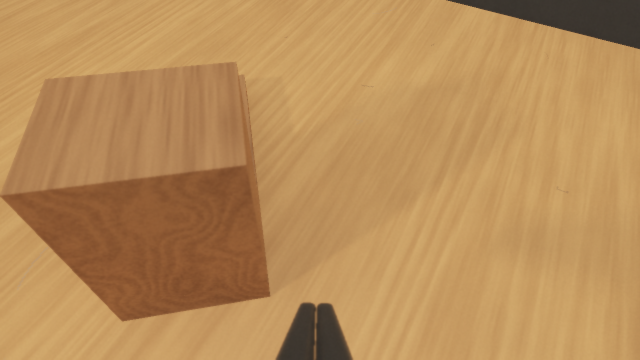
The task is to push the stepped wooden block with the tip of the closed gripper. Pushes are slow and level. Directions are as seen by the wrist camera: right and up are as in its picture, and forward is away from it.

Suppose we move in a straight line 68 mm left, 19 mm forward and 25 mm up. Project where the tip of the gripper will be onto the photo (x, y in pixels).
(80, 208)

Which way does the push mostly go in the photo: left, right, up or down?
left

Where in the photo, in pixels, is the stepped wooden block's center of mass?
(181, 183)

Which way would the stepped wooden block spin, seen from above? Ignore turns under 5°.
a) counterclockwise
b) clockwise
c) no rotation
b

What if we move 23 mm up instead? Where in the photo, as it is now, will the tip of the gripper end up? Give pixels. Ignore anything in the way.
(315, 221)

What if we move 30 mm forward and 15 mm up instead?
(316, 238)

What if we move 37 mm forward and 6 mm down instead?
(317, 297)

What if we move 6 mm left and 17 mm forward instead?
(295, 297)
